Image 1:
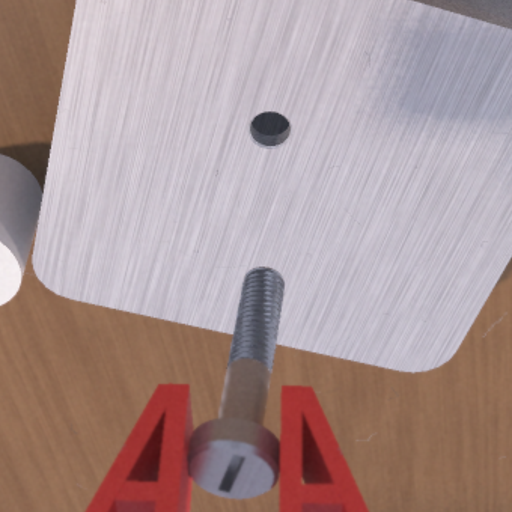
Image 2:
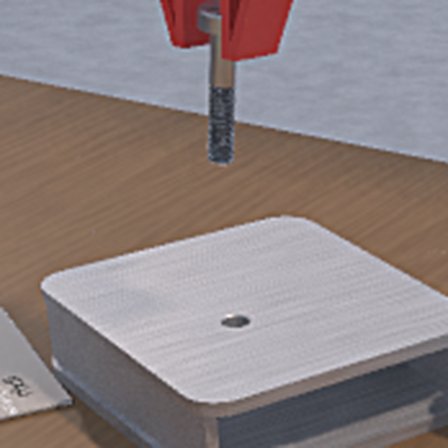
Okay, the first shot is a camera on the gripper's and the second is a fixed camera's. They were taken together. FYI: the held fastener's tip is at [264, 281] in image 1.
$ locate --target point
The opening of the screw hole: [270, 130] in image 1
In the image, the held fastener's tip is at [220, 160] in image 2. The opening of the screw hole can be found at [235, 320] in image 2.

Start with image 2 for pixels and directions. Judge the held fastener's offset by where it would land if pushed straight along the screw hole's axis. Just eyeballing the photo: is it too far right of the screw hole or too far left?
It's too far left.
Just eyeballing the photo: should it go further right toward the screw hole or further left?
It should go further right.
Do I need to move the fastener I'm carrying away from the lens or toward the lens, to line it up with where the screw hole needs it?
I need to move it away from the lens.
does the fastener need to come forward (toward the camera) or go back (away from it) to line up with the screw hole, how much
back, 0.7 mm
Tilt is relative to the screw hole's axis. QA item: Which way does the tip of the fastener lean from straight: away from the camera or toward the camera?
The tip leans 2.4° away from the camera.
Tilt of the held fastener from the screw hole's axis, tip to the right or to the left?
left
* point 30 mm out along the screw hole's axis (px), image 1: [266, 243]
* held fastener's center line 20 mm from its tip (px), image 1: [246, 387]
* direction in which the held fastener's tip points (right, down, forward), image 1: [0.10, -0.72, 0.69]
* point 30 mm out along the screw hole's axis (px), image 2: [226, 199]
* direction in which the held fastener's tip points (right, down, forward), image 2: [-0.11, 0.80, 0.59]
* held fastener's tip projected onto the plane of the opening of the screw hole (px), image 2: [232, 322]
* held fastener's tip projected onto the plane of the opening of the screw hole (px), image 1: [270, 125]
